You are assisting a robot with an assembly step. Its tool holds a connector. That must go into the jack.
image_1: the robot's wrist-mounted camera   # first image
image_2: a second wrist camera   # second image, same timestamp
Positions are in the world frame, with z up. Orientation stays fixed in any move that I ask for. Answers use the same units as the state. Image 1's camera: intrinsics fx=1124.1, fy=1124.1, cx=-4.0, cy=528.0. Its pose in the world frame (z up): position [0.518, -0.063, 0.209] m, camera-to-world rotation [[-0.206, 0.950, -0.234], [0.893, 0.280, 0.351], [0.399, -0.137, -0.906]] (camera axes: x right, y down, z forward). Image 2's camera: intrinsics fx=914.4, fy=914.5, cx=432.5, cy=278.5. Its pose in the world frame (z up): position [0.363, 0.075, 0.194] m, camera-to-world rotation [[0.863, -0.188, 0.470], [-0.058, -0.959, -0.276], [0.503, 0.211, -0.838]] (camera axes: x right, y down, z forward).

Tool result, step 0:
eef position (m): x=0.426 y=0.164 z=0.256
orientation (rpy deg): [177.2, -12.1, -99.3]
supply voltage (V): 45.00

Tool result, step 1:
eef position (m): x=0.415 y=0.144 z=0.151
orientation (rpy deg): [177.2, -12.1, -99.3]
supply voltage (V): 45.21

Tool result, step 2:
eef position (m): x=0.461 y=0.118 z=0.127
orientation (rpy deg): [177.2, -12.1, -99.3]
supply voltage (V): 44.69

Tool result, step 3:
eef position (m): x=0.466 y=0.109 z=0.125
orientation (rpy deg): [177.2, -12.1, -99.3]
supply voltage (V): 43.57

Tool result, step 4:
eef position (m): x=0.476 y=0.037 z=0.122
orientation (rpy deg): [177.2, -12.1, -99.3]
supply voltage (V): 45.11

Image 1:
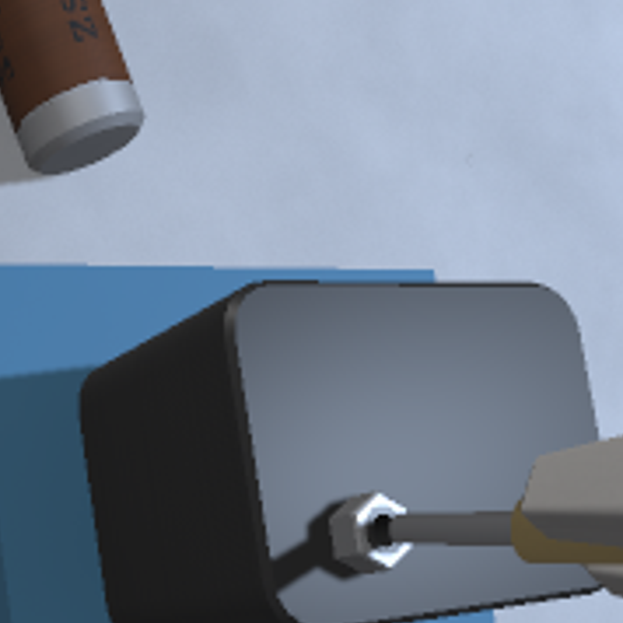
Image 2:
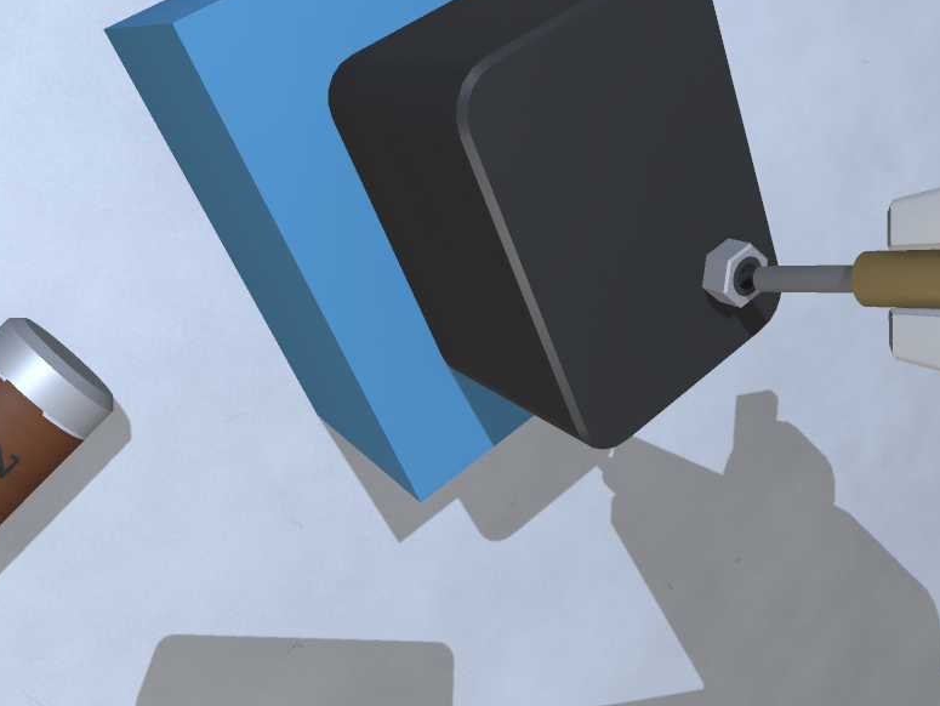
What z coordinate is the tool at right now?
0.122 m
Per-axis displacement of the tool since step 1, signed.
x=0.061 y=-0.107 z=-0.029
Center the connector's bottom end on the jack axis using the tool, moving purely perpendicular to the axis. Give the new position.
x=0.476 y=0.037 z=0.122
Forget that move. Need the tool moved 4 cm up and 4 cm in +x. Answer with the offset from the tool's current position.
x=0.040 y=0.000 z=0.040
